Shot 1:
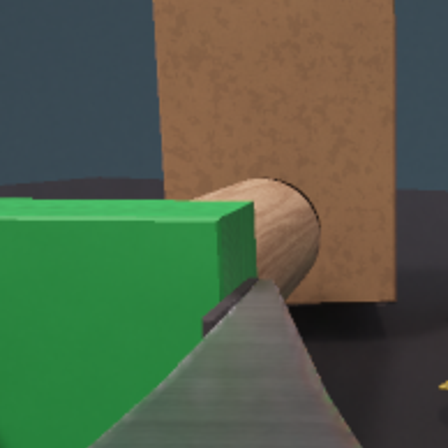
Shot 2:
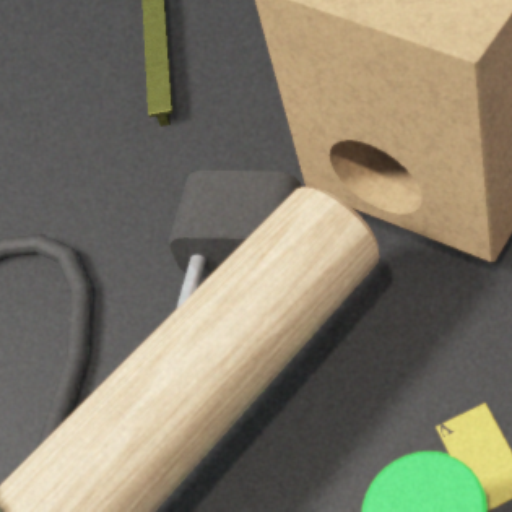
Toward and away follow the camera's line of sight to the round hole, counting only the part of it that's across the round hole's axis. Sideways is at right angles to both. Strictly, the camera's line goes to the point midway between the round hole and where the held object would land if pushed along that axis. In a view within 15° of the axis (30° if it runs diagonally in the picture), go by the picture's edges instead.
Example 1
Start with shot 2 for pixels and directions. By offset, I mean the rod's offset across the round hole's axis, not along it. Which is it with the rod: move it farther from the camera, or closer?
Move it farther from the camera, 1.3 mm.
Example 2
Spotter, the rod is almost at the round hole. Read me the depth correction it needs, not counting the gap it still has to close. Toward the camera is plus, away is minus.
-1.3 mm
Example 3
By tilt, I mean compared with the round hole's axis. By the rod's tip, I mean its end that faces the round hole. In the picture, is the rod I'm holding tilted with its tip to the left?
No
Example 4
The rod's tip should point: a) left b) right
a
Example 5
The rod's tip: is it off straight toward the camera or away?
Toward, by 4°.
